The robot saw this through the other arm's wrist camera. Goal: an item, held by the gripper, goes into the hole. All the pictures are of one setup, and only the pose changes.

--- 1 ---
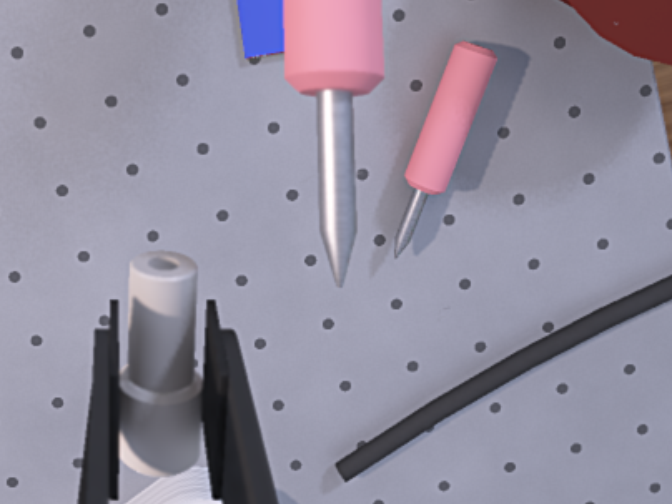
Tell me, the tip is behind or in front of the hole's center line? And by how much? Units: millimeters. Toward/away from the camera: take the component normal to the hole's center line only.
In front, 20 mm

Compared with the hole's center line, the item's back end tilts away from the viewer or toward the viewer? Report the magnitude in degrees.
Away, 20°
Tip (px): [339, 287]

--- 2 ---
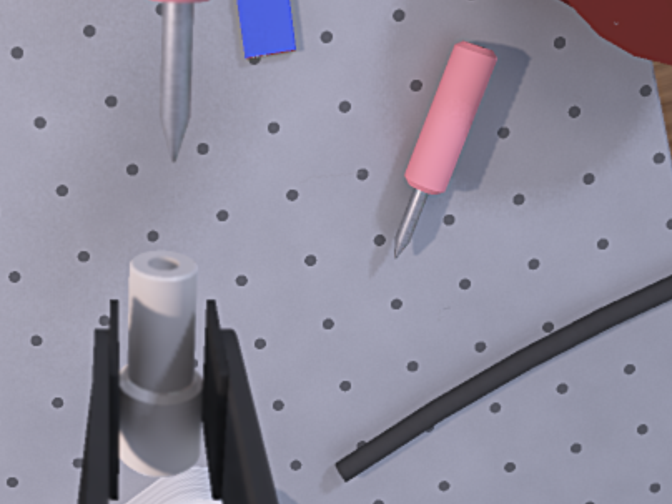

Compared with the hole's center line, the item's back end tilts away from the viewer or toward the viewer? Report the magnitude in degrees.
0°
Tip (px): [173, 161]

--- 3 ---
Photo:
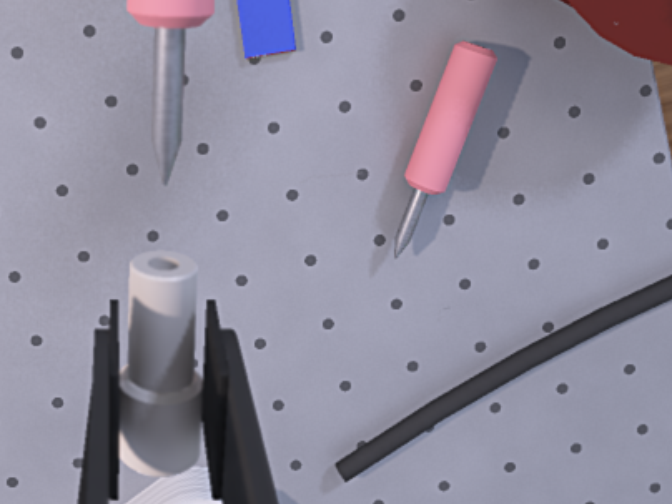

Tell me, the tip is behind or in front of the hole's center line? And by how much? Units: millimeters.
0 mm

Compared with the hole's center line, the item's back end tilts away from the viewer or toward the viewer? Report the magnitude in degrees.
0°
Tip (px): [165, 184]

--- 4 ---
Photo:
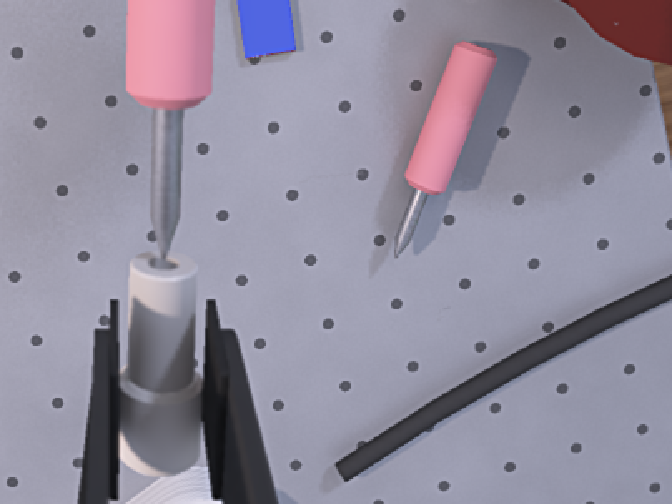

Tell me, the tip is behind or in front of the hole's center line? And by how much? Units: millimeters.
0 mm

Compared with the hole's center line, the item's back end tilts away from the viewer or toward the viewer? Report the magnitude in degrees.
0°
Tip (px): [163, 258]

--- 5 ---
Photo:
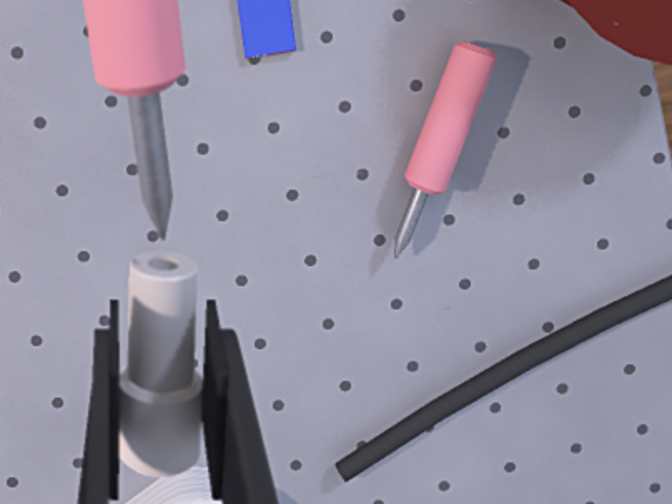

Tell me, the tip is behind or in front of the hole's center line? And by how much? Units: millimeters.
In front, 4 mm

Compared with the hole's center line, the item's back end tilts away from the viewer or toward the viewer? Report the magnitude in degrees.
Toward, 8°
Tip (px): [163, 239]

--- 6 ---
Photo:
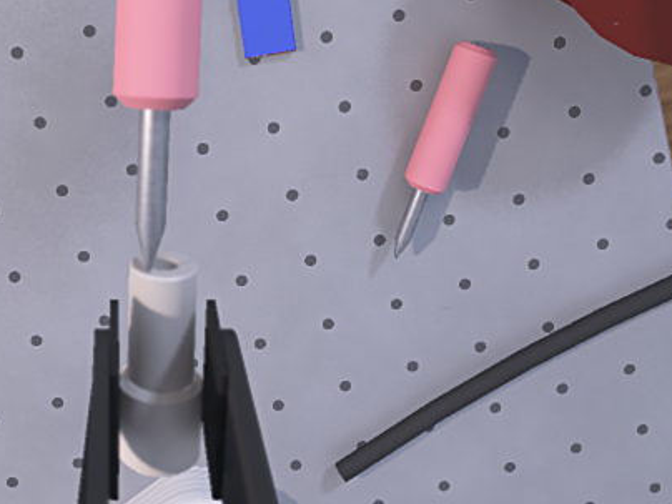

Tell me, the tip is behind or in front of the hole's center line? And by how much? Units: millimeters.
In front, 4 mm

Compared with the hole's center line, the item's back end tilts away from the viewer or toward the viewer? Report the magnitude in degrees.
Away, 9°
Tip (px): [148, 271]

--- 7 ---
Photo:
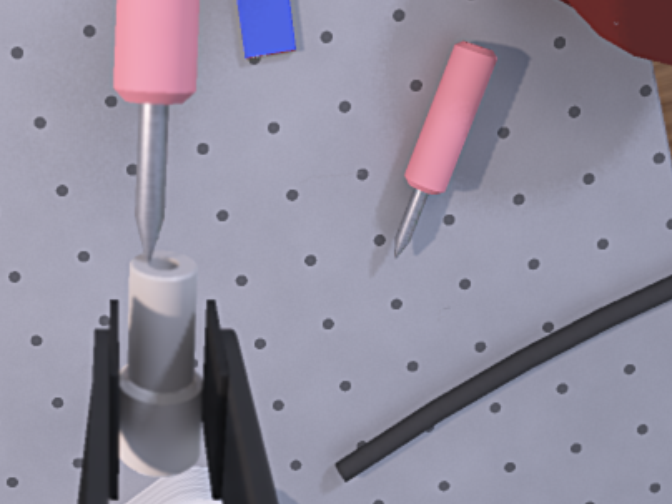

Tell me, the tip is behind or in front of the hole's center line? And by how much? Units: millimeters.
0 mm

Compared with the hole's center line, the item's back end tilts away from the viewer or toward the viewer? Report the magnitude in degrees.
Away, 9°
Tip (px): [147, 261]

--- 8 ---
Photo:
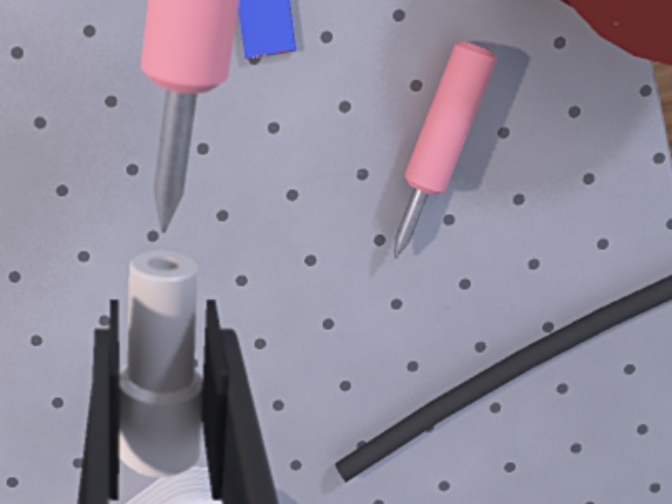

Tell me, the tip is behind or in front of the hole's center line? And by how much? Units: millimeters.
Behind, 1 mm

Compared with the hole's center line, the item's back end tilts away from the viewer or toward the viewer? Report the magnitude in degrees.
Toward, 7°
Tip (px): [163, 232]
